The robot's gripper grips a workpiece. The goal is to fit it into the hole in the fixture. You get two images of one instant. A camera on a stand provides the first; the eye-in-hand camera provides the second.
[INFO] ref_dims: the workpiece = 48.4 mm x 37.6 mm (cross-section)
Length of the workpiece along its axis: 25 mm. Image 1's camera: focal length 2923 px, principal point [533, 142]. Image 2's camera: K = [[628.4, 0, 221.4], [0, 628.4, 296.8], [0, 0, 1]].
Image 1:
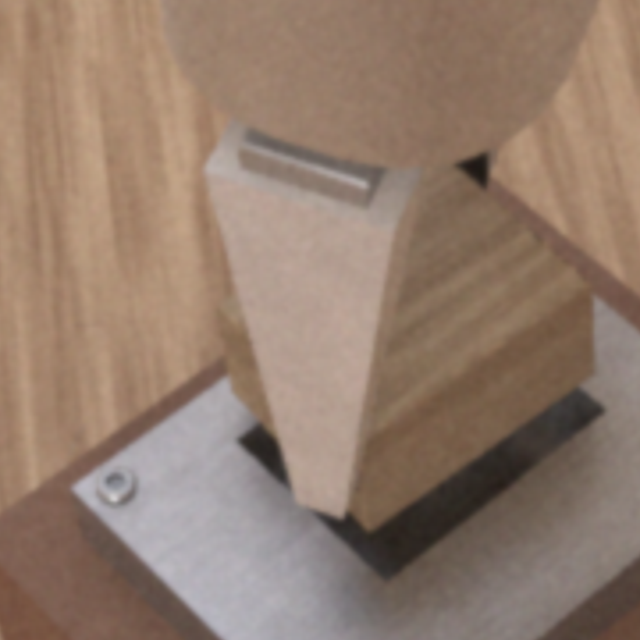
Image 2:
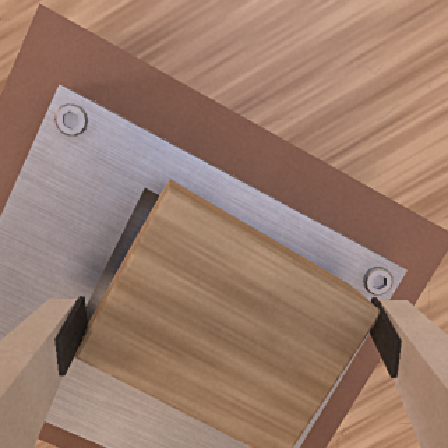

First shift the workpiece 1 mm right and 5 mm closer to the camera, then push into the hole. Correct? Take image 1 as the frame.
Not yet. Turn the workpiece 3° counterclockwise, as seen from its tail end. Then make that move, and slide it straight in.

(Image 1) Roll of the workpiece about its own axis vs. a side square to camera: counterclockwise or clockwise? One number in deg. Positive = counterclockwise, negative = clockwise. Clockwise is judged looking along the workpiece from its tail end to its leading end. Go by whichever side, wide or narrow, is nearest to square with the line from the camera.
+33

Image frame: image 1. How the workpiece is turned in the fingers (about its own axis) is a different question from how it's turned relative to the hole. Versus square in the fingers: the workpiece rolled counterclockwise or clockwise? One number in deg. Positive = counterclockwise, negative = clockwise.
-31

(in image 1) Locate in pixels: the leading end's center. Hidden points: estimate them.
[413, 386]

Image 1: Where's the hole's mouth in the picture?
[421, 425]

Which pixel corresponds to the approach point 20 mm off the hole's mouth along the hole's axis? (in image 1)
[416, 353]

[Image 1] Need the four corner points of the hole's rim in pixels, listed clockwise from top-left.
[234, 440], [454, 280], [607, 410], [386, 582]

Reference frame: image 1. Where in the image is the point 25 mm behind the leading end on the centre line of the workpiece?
[403, 292]

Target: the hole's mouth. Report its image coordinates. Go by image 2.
[202, 307]

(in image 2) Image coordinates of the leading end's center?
[220, 302]

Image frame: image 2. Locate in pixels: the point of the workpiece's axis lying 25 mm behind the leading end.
[230, 335]

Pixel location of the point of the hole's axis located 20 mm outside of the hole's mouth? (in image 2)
[206, 334]

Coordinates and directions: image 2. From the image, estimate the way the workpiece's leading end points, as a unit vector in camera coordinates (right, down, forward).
[-0.08, -0.25, 0.96]

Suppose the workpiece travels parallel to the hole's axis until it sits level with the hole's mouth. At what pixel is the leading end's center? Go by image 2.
[218, 296]

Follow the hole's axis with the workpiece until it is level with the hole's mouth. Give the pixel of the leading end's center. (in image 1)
[415, 402]

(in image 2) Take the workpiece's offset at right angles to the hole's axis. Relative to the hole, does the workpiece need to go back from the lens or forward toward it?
Back from the lens, 2 mm.
